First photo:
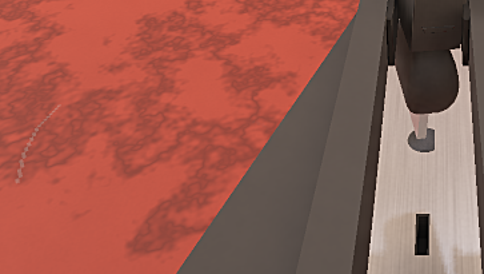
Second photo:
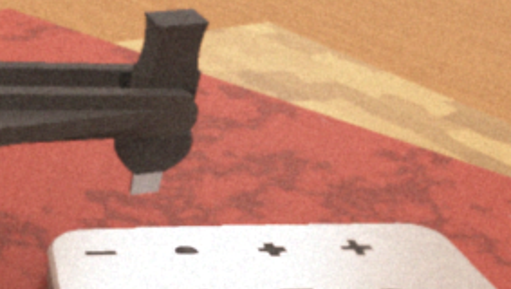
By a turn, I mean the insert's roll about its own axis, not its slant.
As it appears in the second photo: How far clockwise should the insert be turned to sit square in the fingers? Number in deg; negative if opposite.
+13
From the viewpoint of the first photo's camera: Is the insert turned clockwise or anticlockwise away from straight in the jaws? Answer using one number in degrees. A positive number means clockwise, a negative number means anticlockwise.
-13
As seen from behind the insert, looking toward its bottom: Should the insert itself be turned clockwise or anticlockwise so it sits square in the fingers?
Clockwise
